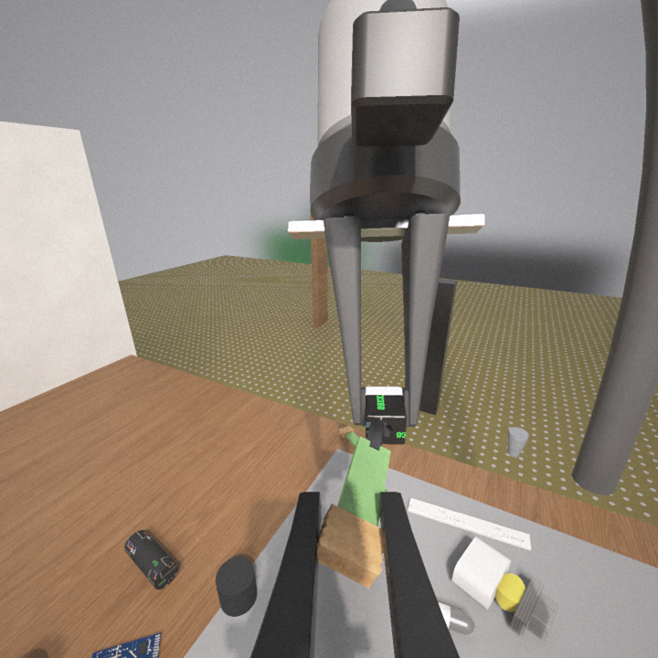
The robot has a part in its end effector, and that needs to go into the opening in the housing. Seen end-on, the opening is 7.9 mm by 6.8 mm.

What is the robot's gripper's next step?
Swing the part's tail end 10.5° right and 5.5° away from the camera, pivoting on its tip. Twist it 20.9° counterclockwise, as seen from its tail end. Shift the part 2.9 mm right and 10.0 mm away from the camera. Then slide it straight in.
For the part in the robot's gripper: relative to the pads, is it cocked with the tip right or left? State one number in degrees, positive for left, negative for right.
-13.9
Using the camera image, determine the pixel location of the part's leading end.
(378, 424)
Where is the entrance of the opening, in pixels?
(385, 431)
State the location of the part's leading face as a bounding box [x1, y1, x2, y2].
[371, 418, 385, 430]
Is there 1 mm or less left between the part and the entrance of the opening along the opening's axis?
No
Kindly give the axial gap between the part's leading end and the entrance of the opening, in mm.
6.4
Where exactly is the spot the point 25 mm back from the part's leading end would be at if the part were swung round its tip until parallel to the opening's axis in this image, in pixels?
(381, 470)
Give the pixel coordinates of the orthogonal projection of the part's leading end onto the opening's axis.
(386, 441)
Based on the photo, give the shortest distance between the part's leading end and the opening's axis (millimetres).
10.4
